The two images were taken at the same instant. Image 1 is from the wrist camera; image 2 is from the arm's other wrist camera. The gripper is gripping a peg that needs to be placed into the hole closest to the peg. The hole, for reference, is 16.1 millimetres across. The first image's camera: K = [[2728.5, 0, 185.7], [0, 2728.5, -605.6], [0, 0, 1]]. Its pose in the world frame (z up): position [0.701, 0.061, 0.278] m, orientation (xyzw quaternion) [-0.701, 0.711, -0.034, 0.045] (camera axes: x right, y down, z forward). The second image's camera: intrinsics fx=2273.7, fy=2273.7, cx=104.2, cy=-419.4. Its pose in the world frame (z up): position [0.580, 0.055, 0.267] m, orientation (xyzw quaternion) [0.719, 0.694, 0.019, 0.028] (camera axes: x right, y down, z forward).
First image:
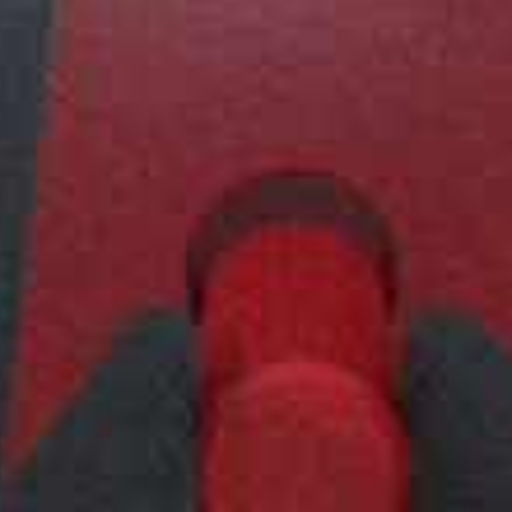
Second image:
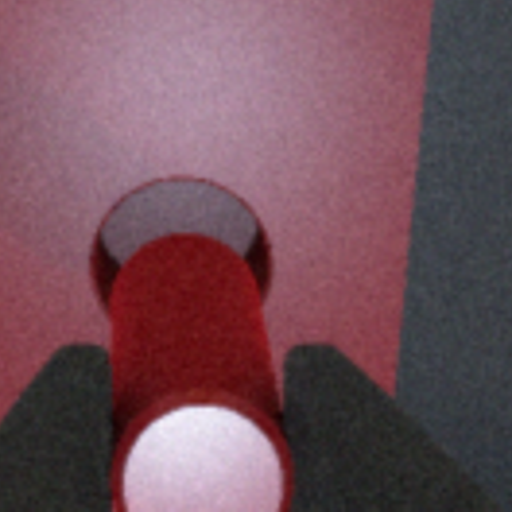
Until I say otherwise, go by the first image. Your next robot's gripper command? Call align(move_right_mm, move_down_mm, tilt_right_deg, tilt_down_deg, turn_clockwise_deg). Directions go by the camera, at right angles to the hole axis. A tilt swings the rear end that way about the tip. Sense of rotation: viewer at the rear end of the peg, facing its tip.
align(0.1, -0.2, 1, -2, 0)
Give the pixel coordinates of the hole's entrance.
x=292, y=281
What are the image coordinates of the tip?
x=294, y=310
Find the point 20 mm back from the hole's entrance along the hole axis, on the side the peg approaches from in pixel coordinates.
x=299, y=343
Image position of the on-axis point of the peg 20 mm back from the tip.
x=297, y=390
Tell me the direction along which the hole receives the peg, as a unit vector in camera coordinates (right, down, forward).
[0.02, 0.11, 0.99]
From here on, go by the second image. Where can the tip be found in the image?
x=184, y=302
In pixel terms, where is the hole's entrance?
x=181, y=266
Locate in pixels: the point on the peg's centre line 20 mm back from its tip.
x=193, y=389
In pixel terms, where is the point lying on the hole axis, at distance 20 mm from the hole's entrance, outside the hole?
x=186, y=354
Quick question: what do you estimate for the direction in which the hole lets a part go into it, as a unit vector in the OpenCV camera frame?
[0.01, -0.07, 1.00]
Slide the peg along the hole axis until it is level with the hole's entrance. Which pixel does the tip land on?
x=182, y=264
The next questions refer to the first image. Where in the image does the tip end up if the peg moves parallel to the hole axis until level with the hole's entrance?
x=291, y=284
